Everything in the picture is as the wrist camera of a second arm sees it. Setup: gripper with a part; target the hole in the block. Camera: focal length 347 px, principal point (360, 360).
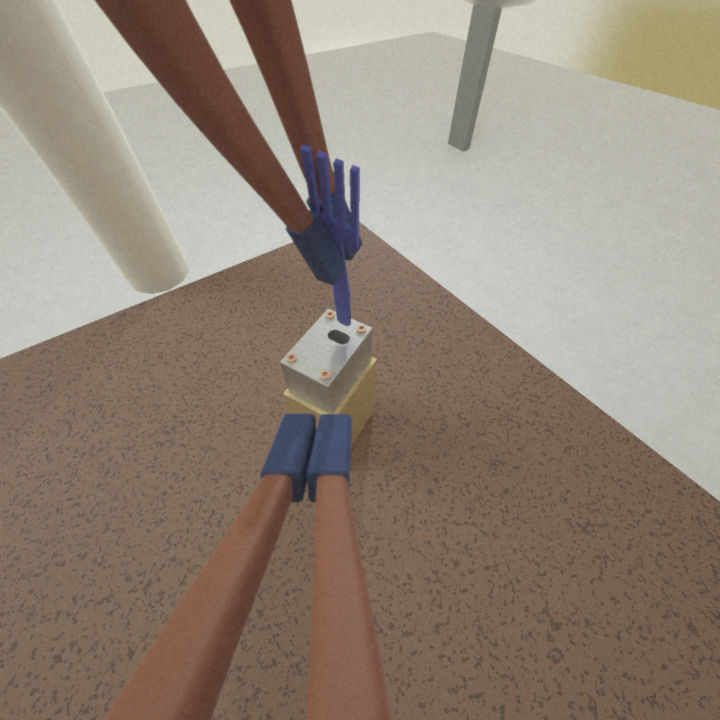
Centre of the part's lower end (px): (344, 323)
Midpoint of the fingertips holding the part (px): (339, 261)
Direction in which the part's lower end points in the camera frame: [-0.01, 0.27, 0.96]
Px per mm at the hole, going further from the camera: 1.2
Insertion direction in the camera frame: [0.00, 0.60, 0.80]
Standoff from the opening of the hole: 6.6 mm
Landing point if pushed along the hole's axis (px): (344, 330)
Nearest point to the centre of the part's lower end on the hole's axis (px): (338, 330)
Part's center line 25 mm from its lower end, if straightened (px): (342, 294)
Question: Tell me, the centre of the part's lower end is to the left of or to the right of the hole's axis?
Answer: Right
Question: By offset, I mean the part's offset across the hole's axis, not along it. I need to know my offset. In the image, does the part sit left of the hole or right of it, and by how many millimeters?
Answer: Right of it, 4.1 mm
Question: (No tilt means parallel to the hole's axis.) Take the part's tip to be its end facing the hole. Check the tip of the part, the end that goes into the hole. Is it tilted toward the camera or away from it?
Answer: Away from it
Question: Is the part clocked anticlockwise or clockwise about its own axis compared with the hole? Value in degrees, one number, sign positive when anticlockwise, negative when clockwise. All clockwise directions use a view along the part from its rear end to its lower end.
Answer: 5
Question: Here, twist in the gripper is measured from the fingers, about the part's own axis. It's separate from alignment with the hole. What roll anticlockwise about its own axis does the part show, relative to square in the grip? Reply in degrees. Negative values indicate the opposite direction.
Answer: 5
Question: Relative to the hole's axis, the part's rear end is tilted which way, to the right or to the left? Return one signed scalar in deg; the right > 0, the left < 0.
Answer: -1
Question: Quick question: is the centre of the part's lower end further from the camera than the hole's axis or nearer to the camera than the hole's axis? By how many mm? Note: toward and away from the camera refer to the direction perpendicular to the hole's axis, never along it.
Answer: Further, 5.3 mm
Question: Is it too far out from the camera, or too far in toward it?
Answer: Too far out from the camera, 5.3 mm.
